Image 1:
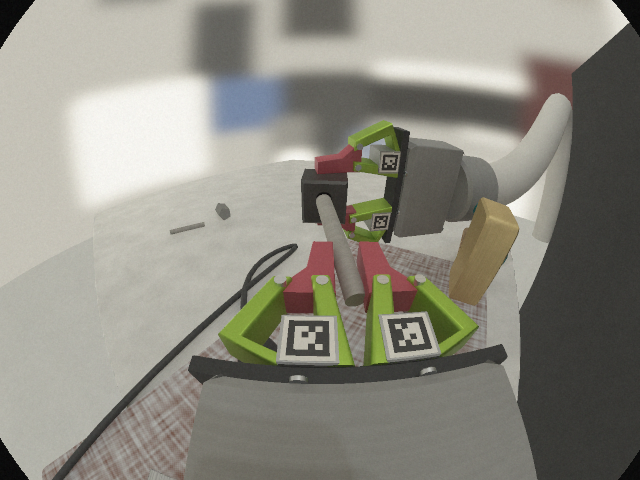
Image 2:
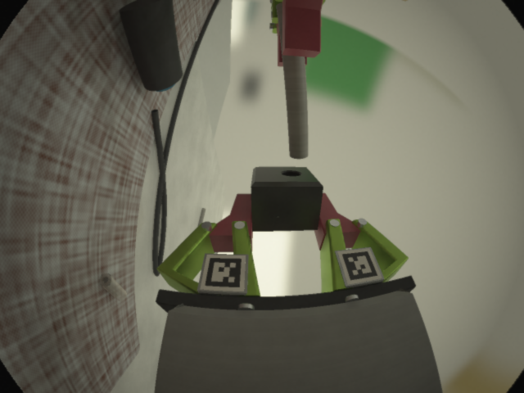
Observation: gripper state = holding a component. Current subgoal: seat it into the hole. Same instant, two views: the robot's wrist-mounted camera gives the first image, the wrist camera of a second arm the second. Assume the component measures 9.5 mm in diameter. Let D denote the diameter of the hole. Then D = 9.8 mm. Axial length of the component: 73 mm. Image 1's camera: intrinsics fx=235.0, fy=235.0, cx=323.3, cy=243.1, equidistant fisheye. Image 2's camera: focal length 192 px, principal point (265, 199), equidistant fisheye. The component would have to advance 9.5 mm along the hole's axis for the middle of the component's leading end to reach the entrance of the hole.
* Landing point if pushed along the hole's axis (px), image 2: (297, 173)
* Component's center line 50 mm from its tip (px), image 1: (343, 259)
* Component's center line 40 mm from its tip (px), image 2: (294, 73)
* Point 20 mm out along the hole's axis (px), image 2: (292, 134)

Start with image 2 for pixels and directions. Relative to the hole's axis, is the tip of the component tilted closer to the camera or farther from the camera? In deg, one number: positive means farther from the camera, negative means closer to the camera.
+14

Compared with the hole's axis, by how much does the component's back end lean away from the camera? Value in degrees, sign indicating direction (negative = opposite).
-14
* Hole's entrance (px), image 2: (291, 173)
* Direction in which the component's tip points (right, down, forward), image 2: [0.10, 0.79, 0.60]
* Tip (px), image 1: (323, 200)
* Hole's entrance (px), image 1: (324, 199)
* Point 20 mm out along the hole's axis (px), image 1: (322, 214)
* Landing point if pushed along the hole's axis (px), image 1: (324, 194)
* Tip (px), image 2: (298, 155)

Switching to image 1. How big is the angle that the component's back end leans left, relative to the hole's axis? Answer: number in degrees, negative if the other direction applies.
-13

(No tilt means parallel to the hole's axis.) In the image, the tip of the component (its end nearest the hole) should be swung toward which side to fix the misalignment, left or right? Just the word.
right
